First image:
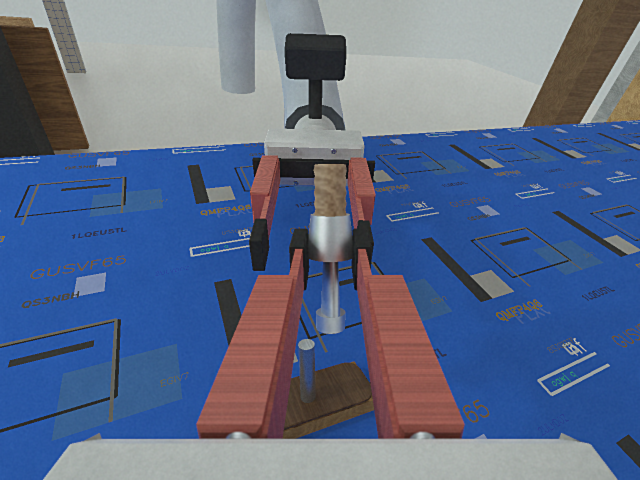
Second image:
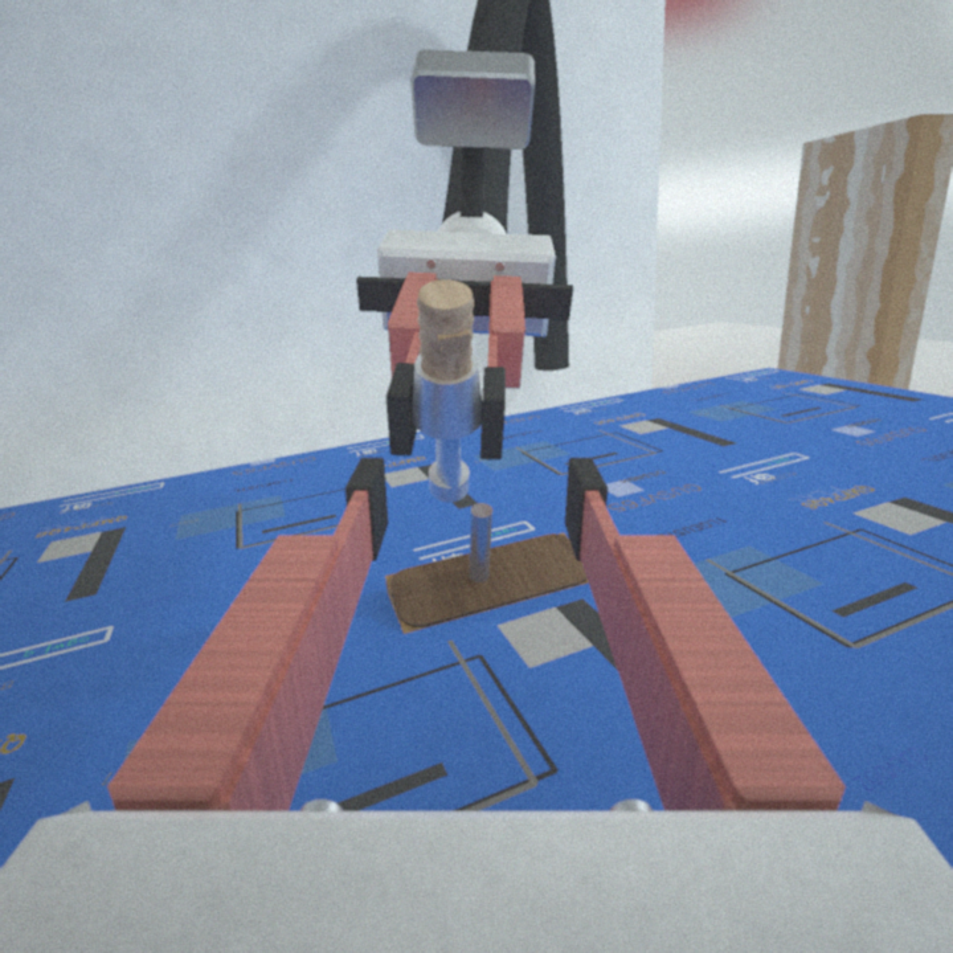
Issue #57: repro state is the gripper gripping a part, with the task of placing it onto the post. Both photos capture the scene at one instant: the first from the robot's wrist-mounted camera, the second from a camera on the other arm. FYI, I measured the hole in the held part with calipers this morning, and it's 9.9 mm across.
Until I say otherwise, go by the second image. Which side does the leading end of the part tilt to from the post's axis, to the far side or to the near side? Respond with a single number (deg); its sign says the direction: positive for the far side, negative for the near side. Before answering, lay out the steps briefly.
If it were straight, the part would be seen about 51° from end-on
It's seen about 40° from end-on
Its tail end leans 51 - 40 = 11° to the near side, so its leading end points to the far side
Final answer: 11
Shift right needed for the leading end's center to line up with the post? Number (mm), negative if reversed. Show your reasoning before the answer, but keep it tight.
Leading end at (449, 487), post at (481, 510)
Gap along the axis ≈ 11.3 mm
Pushed straight on, it lands at (449, 508)
Its miss has a component of 32.7 px left
Scale that way ≈ 2.41 px/mm
Offset = 32.7 / 2.41 = 13.6 mm
Final answer: 13.6
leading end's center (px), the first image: (330, 327)
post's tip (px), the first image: (306, 344)
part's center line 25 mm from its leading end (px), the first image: (330, 283)
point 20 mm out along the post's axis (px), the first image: (305, 314)
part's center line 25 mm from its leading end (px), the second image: (448, 444)
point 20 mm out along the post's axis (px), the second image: (483, 471)
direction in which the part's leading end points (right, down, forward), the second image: [-0.02, 0.65, 0.76]
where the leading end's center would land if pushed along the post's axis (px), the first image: (330, 344)
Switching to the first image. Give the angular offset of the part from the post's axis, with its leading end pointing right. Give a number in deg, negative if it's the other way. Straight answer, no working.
0
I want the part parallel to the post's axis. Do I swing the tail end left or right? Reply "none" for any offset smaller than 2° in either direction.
none
